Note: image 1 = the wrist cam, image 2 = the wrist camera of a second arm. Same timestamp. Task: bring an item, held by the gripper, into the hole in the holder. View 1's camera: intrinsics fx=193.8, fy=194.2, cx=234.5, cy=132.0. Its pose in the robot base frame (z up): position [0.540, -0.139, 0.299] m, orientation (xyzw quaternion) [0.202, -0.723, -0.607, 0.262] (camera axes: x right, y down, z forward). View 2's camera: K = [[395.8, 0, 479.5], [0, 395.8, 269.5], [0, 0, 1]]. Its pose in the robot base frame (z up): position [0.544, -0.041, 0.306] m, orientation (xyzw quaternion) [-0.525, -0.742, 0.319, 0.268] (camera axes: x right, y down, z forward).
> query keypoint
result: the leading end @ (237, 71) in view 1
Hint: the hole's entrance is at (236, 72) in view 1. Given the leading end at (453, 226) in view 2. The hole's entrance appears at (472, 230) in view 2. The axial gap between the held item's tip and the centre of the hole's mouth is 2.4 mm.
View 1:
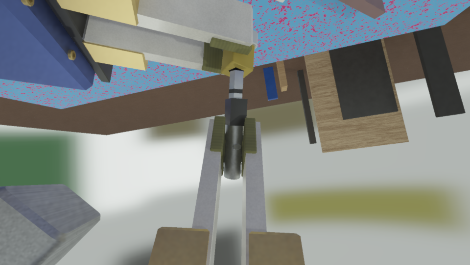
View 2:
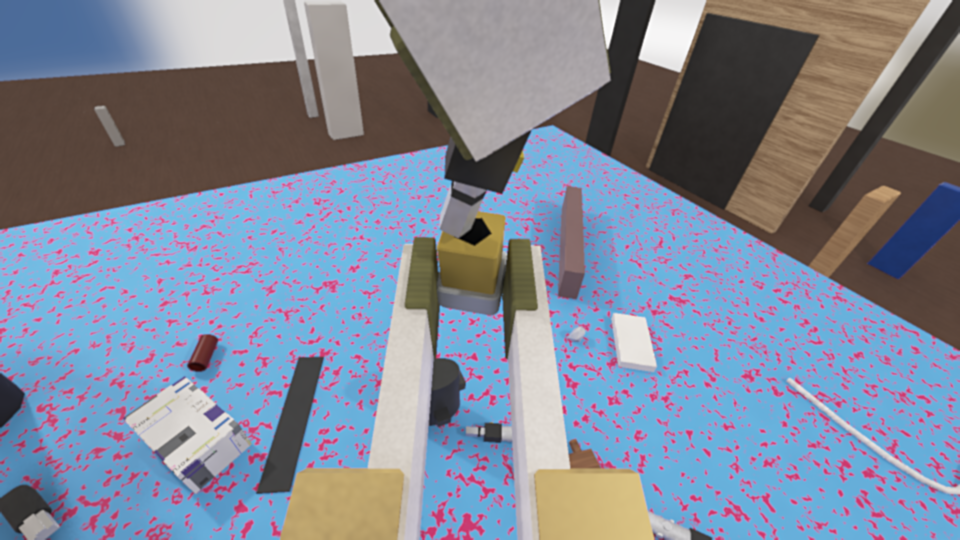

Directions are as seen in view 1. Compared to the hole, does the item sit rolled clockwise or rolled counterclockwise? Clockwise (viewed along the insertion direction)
counterclockwise

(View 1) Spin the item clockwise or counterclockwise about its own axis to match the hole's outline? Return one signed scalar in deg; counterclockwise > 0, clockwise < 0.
-11

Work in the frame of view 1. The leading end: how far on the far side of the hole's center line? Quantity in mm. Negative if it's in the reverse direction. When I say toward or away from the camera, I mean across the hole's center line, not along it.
-4

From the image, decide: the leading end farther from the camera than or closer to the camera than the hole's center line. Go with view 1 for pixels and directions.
closer

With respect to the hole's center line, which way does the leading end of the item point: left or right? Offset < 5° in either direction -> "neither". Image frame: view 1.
neither

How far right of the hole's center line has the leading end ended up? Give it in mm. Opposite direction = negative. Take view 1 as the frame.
0

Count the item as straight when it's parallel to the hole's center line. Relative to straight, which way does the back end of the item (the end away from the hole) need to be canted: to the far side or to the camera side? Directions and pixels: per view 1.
Camera side
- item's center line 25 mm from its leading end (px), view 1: (234, 119)
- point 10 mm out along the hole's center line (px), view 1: (235, 88)
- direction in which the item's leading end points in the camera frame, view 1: [0.05, -0.99, -0.09]
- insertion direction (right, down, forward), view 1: [0.08, -0.96, 0.26]
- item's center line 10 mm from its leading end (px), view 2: (466, 191)
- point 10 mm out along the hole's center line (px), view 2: (472, 199)
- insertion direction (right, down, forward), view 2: [-0.01, 0.57, 0.82]
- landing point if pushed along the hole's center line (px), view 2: (453, 233)
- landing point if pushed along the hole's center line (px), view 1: (237, 67)

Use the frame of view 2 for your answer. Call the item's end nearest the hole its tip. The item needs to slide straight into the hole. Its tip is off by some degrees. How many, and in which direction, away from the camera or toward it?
7 degrees, toward the camera.

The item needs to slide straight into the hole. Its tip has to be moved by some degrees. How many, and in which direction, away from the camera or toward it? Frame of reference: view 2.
7 degrees, away from the camera.

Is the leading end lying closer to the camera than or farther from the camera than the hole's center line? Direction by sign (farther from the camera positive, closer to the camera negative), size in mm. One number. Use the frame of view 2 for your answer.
-1

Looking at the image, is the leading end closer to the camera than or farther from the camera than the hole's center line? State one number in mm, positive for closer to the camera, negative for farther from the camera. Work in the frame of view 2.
1
